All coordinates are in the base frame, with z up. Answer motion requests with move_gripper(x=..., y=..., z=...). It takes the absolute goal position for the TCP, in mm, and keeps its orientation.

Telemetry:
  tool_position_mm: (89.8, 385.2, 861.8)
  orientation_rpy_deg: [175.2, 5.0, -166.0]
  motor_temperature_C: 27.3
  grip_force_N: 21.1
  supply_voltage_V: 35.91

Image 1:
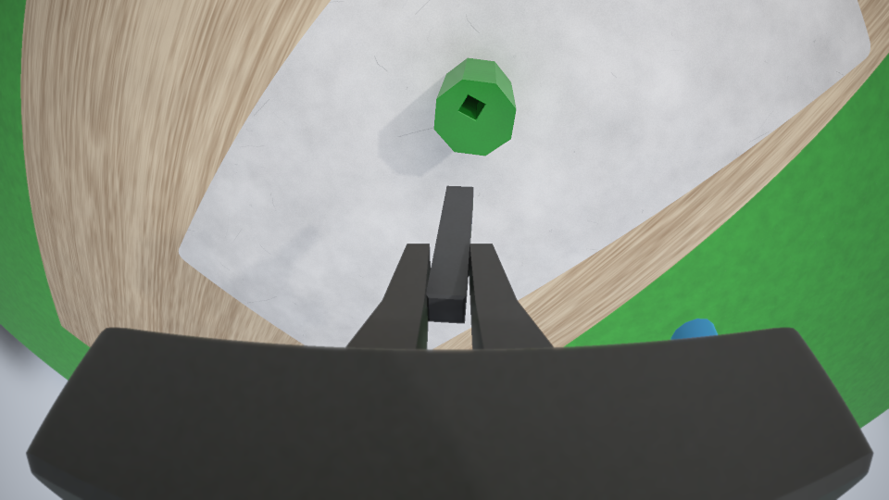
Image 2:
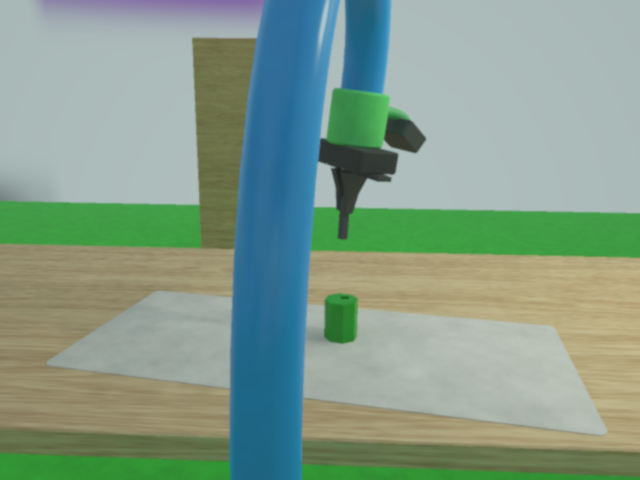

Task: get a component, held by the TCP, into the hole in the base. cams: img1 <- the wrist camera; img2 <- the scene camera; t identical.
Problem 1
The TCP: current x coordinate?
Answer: 89.8

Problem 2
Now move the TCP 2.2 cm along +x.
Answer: move_gripper(x=111.8, y=385.2, z=861.8)

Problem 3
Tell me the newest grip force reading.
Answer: 21.1 N
